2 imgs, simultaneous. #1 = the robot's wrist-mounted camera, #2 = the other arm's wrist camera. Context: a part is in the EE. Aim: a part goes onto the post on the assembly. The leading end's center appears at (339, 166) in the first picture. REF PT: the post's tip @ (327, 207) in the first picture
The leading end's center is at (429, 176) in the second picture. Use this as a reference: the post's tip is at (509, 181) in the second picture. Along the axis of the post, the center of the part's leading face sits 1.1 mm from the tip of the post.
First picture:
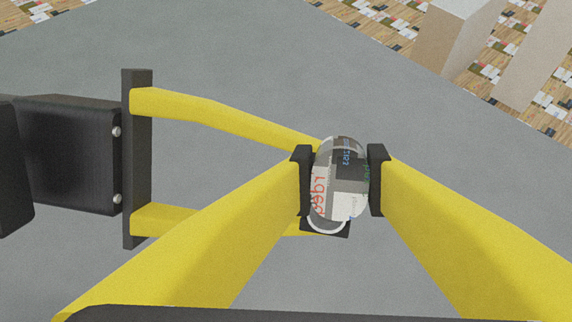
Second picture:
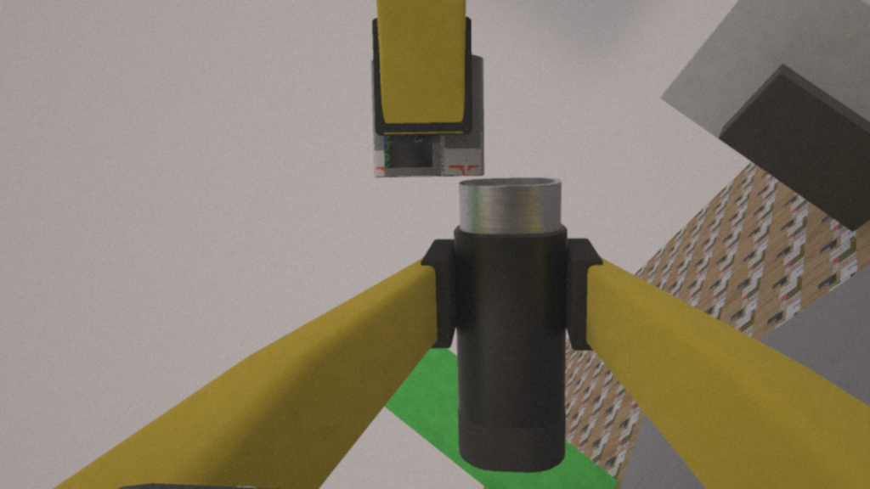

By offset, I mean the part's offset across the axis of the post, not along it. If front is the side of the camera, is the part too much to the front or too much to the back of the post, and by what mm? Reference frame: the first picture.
Too much to the front, 18.6 mm.
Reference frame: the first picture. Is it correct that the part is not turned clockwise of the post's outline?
Yes
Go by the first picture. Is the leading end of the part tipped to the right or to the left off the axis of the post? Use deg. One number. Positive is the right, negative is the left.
-6
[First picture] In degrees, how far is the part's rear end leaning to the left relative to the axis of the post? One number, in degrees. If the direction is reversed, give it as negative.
-6
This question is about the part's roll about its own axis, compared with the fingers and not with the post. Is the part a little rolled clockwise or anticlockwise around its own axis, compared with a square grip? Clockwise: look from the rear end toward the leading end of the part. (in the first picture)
Clockwise
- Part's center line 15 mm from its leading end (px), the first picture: (339, 176)
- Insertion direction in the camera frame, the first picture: [0.23, -0.22, 0.95]
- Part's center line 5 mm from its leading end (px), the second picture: (429, 155)
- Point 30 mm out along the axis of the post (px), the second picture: (508, 41)
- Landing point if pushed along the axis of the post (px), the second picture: (429, 181)
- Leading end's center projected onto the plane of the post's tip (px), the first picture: (339, 165)
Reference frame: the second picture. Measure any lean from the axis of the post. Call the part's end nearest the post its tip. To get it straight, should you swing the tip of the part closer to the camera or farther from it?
farther
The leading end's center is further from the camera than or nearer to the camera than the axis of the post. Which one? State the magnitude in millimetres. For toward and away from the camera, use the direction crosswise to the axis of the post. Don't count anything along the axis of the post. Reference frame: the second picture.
4.0 mm further
